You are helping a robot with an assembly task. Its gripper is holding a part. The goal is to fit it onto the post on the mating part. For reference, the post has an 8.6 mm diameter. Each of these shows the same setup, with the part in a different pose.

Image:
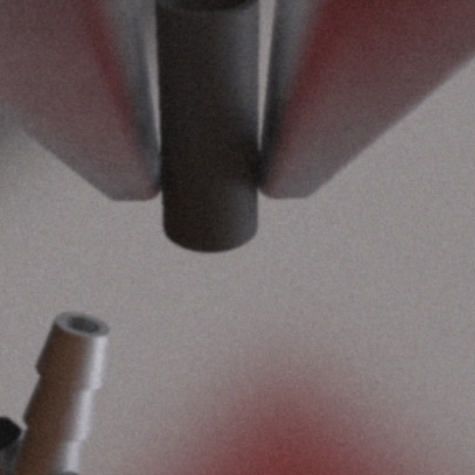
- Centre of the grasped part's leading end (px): (210, 227)
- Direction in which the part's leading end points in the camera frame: [0.02, 0.86, 0.52]

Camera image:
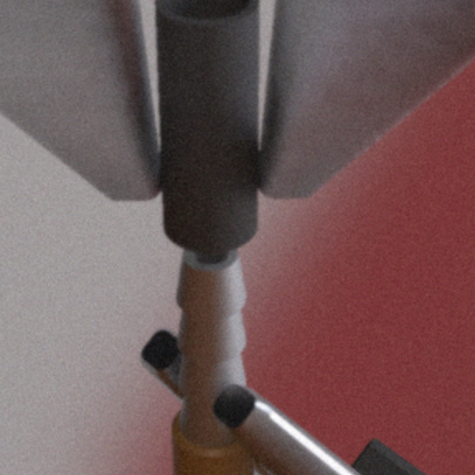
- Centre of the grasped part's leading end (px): (210, 227)
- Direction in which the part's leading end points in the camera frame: [0.02, 0.83, 0.56]

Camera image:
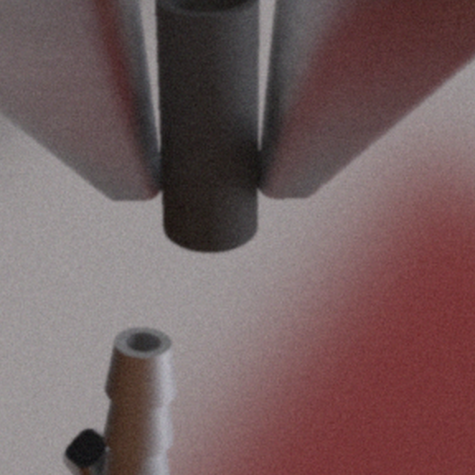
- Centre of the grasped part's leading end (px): (210, 227)
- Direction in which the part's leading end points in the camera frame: [0.02, 0.86, 0.52]

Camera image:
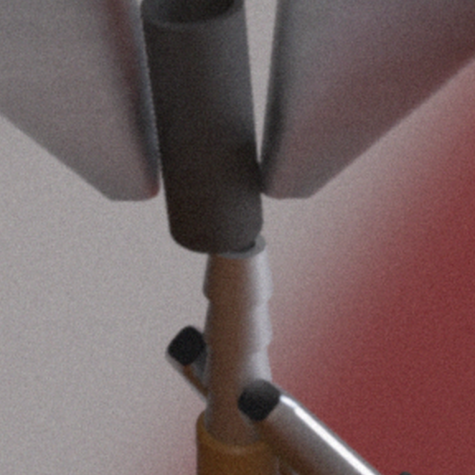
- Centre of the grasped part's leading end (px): (216, 226)
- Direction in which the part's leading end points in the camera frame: [0.10, 0.82, 0.57]

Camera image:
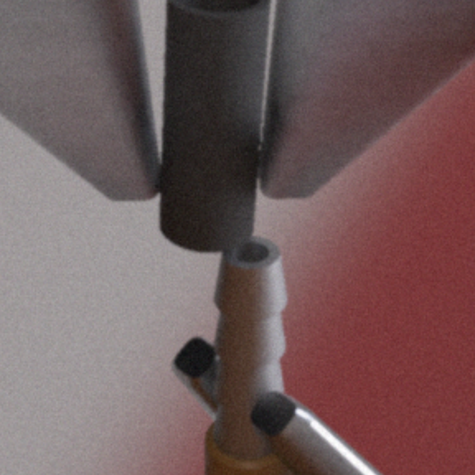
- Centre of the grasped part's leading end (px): (206, 227)
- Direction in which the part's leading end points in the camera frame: [-0.04, 0.85, 0.52]

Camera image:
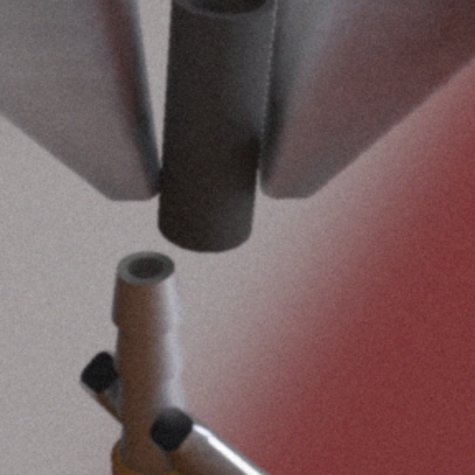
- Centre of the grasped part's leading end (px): (204, 227)
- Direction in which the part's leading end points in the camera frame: [-0.07, 0.85, 0.52]

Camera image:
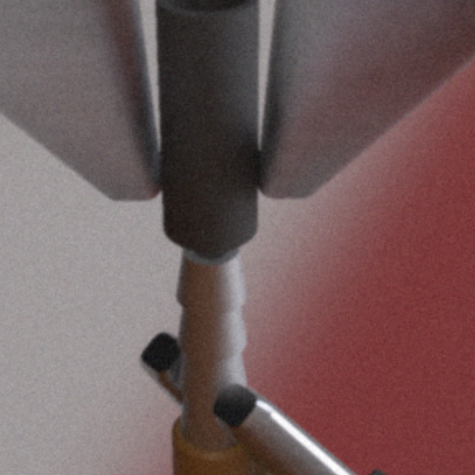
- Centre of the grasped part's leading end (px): (210, 227)
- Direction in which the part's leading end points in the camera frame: [0.02, 0.86, 0.52]
